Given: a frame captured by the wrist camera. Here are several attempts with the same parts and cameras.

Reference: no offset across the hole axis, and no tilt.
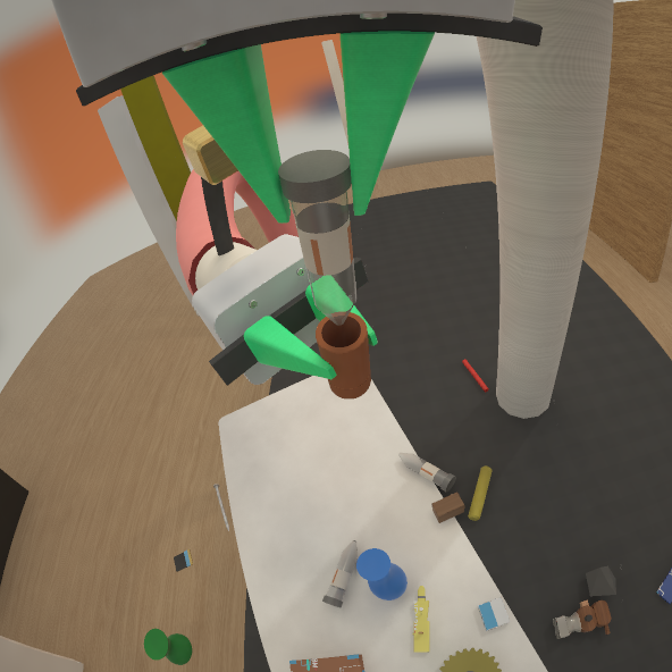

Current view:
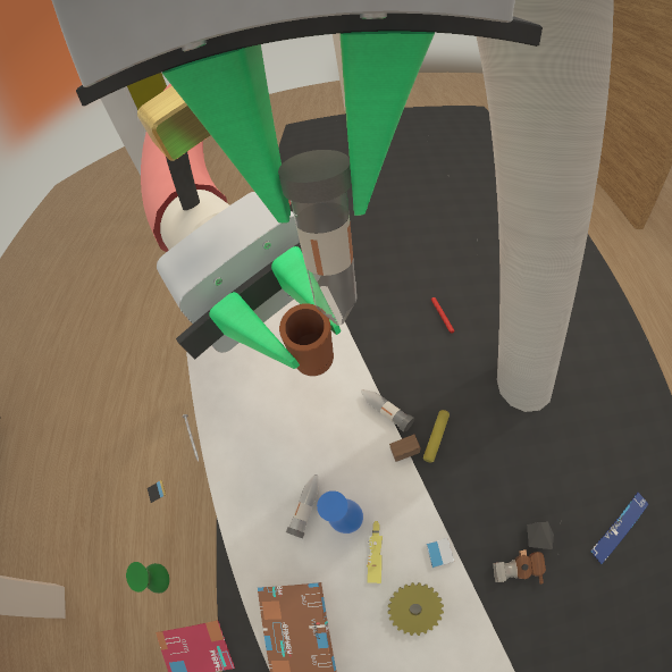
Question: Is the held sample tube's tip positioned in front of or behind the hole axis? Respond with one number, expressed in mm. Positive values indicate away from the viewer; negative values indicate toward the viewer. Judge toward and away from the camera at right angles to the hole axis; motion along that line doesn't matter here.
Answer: -3
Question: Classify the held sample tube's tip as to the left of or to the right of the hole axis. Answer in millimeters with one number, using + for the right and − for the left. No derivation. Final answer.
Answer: 16
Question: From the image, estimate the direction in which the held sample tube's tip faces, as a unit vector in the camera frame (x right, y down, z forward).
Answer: [0.02, 0.45, 0.89]
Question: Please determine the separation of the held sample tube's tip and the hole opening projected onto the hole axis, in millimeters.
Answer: 7

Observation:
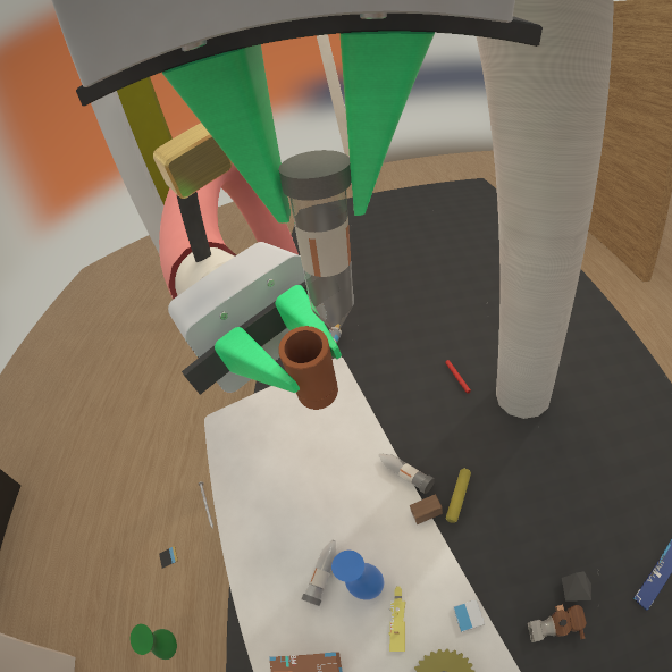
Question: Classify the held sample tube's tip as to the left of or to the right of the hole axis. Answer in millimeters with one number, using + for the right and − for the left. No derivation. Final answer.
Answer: 16
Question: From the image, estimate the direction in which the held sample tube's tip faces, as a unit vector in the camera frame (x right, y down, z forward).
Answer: [0.00, 0.51, 0.86]
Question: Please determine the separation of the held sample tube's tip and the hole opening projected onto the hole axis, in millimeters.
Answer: 12

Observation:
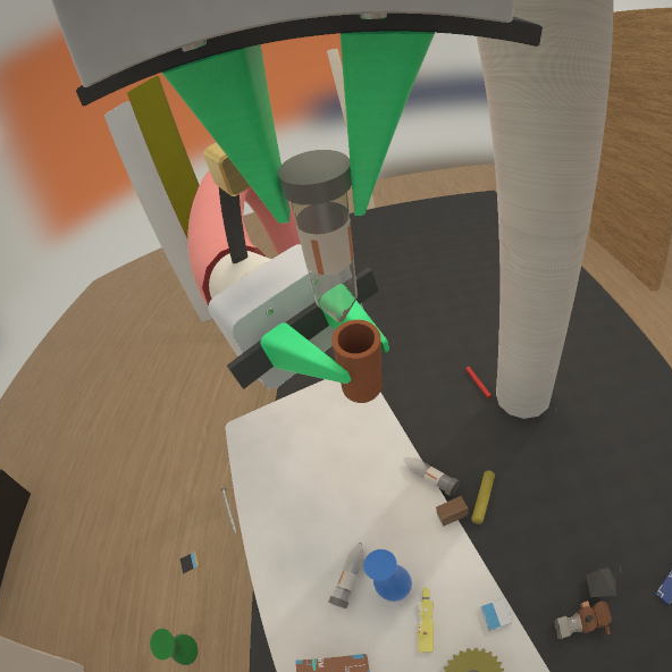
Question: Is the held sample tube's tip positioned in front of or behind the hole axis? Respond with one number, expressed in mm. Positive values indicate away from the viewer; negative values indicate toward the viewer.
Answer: -1
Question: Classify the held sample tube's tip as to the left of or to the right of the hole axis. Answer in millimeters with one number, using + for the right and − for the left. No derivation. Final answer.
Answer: -6
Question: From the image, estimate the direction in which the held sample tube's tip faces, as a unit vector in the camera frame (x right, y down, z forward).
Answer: [0.02, 0.43, 0.90]
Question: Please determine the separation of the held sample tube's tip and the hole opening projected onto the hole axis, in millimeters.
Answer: 18

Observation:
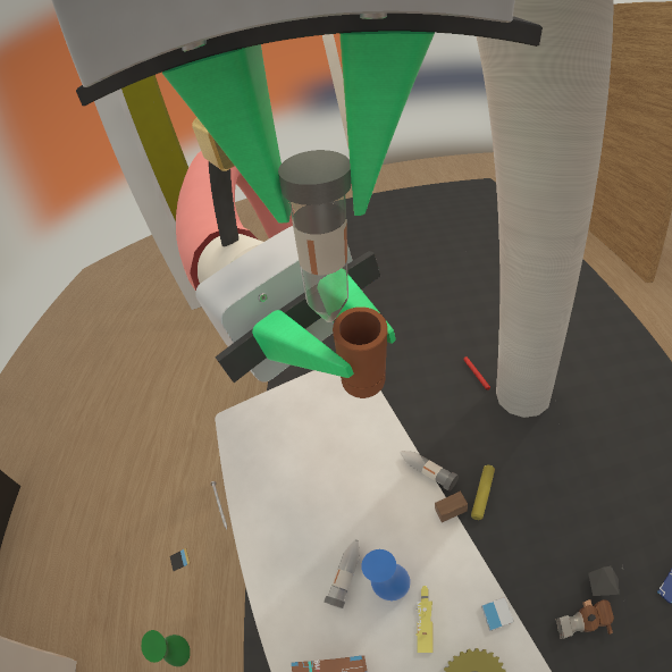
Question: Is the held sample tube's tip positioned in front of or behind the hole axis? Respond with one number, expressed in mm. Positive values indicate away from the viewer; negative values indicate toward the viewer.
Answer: 7
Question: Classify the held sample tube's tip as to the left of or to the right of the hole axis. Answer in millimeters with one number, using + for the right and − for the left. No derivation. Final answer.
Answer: -13
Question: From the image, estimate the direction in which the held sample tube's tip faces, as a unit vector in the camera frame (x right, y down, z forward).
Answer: [-0.04, 0.43, 0.90]
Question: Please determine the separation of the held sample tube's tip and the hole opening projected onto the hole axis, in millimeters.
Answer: 0

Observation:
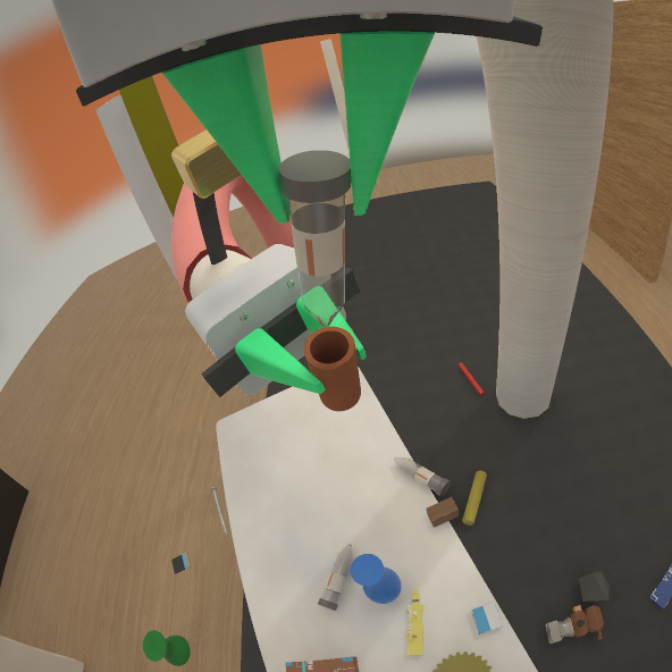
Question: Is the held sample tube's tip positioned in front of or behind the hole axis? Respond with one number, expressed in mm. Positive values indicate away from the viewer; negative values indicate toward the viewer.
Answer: 5
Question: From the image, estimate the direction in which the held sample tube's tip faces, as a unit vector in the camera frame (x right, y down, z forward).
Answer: [-0.06, 0.47, 0.88]
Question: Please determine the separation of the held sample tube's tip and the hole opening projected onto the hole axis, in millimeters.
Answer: 12

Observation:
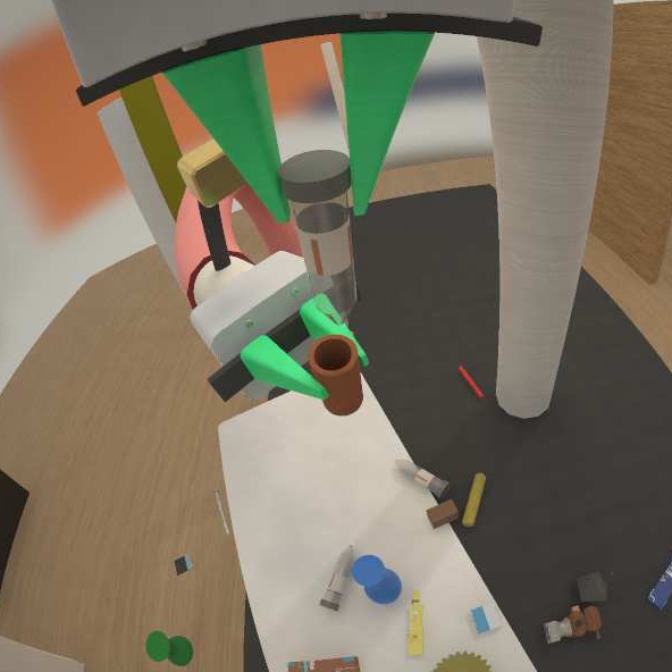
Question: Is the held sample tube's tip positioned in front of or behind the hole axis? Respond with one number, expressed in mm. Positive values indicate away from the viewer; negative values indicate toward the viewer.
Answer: 4
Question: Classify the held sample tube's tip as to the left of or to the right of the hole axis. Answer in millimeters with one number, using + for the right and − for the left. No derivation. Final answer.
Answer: 6
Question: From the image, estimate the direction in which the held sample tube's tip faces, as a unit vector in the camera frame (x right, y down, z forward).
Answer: [0.02, 0.45, 0.89]
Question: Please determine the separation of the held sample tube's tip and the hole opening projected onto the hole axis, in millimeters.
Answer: 18

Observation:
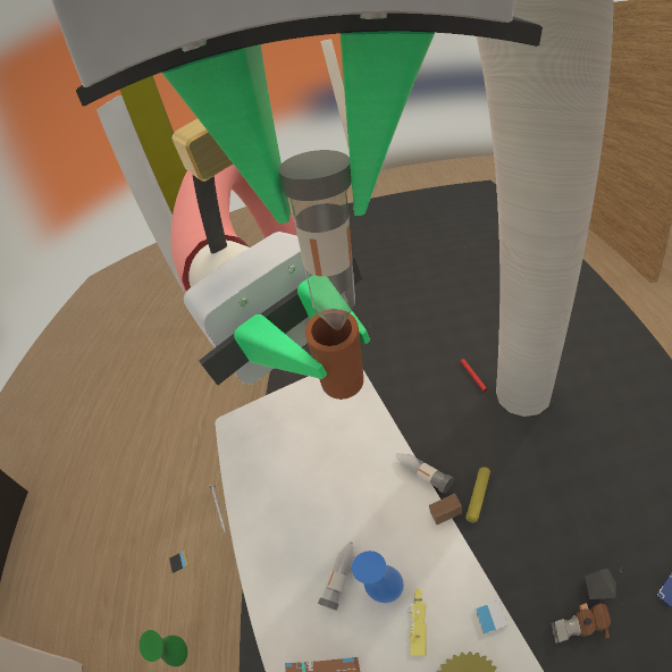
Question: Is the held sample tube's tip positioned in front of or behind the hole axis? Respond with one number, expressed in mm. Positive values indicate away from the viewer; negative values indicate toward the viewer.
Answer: -1
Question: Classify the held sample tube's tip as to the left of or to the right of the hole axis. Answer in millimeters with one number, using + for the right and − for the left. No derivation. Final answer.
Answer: 3
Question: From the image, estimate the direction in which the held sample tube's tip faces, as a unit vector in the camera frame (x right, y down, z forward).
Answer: [0.01, 0.50, 0.87]
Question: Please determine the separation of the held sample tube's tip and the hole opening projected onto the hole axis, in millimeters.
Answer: 2
